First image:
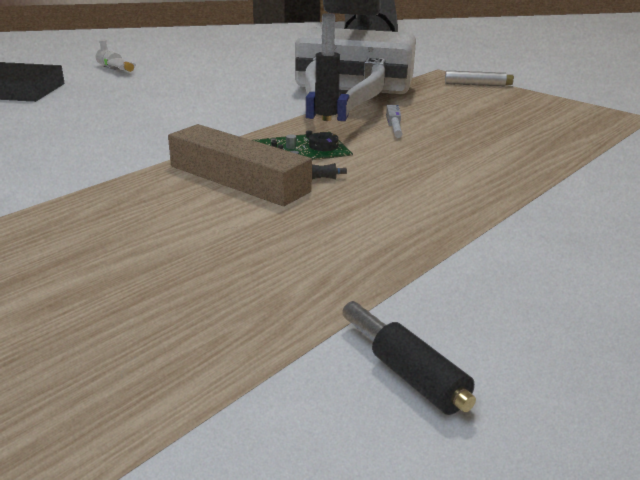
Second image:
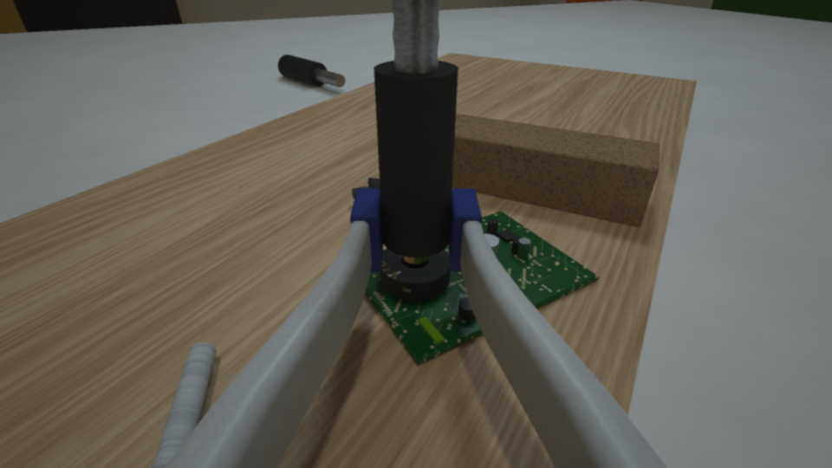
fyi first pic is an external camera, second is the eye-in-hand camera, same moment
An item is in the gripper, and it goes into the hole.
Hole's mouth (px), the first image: (323, 137)
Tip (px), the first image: (326, 119)
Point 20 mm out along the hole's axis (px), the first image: (324, 112)
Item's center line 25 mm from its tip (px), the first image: (327, 88)
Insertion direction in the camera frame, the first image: [-0.02, 0.87, 0.49]
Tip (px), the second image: (415, 255)
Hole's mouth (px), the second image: (415, 260)
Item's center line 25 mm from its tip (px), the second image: (416, 175)
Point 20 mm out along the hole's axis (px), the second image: (414, 205)
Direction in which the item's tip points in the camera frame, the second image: [0.00, 0.84, 0.55]
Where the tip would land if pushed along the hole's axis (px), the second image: (415, 283)
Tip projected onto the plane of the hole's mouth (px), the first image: (326, 132)

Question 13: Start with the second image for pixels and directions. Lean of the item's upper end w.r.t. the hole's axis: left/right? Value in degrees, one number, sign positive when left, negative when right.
0

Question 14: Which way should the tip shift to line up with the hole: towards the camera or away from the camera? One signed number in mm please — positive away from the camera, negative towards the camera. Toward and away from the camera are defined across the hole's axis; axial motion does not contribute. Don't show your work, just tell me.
11.7

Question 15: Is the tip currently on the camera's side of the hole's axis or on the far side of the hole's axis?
Camera's side

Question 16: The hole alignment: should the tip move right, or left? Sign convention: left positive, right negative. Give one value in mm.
0.3

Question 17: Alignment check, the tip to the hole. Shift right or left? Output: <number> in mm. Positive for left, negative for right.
0.3

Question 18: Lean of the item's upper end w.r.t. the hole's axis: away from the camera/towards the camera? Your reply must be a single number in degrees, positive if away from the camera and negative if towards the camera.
0

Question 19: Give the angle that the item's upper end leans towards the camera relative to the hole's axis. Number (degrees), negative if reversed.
0
